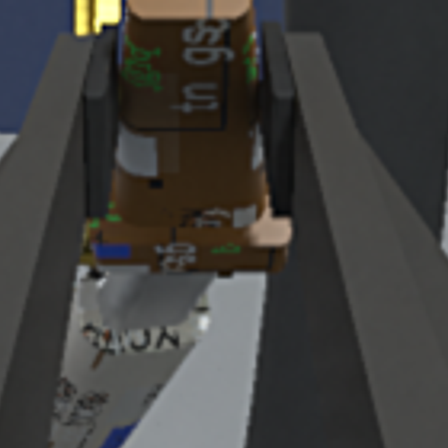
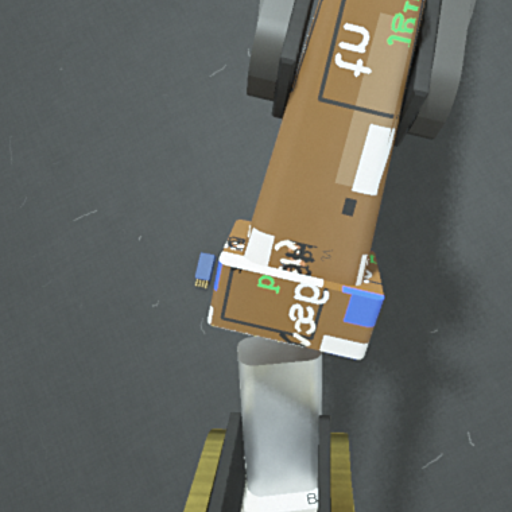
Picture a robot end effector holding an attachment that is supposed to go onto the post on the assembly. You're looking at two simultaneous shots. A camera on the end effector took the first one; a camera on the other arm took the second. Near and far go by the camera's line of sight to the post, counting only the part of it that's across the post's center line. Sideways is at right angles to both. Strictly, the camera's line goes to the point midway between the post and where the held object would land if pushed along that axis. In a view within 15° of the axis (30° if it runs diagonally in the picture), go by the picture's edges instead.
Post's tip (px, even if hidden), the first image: (190, 223)
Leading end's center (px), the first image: (190, 207)
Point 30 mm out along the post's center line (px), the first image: (242, 135)
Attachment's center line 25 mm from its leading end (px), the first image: (189, 136)
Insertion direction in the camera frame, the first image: [-0.24, 0.50, 0.83]
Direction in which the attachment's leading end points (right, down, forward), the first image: [0.00, 0.47, 0.88]
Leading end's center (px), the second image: (288, 313)
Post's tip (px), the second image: (279, 348)
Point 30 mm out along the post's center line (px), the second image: (275, 204)
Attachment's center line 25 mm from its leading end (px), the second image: (321, 190)
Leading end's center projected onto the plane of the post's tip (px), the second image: (289, 346)
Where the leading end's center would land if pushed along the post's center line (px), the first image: (178, 227)
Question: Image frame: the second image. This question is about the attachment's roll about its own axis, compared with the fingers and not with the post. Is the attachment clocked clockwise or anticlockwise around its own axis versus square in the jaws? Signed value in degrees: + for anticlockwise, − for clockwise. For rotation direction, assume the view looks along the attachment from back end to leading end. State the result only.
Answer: 0
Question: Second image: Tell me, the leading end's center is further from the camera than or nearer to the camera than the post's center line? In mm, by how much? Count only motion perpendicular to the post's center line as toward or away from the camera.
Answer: 0.7 mm further
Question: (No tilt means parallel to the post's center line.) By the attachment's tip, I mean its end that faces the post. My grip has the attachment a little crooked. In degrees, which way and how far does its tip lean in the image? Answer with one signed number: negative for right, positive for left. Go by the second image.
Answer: 14°
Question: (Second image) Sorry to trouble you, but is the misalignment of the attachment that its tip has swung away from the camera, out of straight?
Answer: No
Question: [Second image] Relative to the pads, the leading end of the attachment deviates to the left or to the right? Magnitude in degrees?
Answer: 0°
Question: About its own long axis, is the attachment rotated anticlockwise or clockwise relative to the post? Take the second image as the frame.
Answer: Clockwise
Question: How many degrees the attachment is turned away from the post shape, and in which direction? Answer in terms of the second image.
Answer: 11° clockwise
